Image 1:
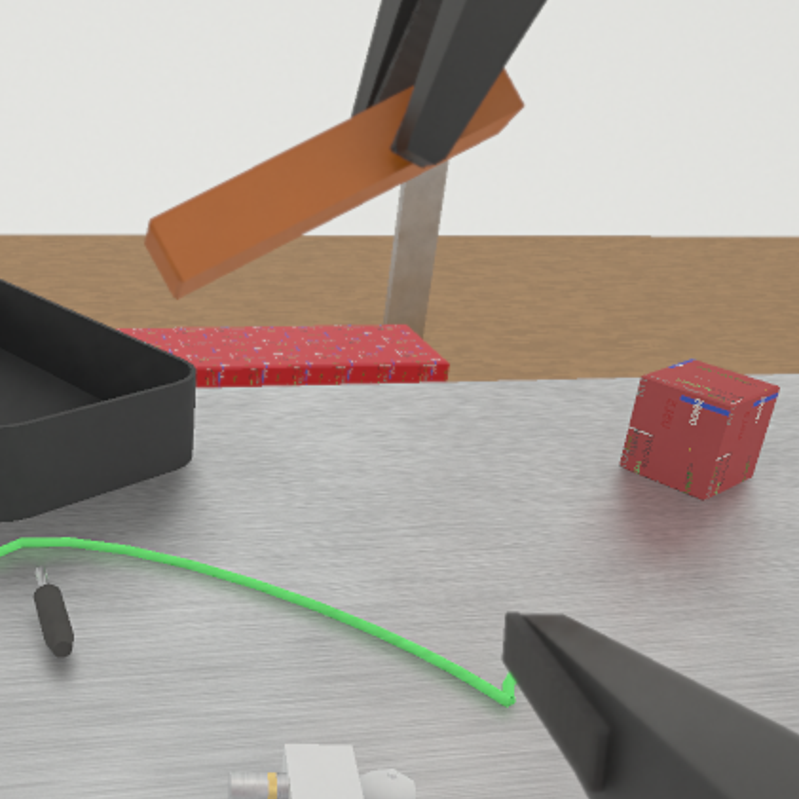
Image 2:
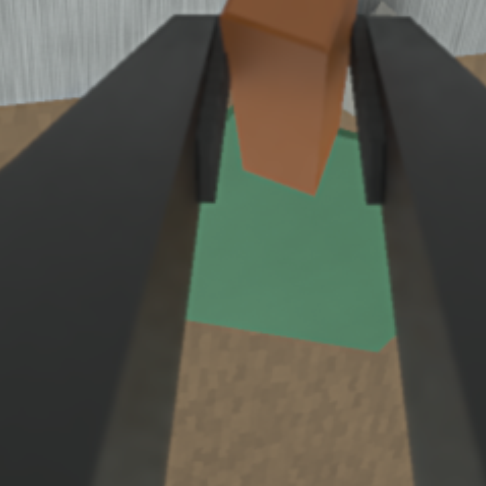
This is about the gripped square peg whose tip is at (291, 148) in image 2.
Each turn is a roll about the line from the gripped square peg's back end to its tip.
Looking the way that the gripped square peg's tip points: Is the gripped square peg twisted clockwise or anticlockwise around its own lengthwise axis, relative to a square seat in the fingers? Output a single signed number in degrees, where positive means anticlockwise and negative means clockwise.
-20
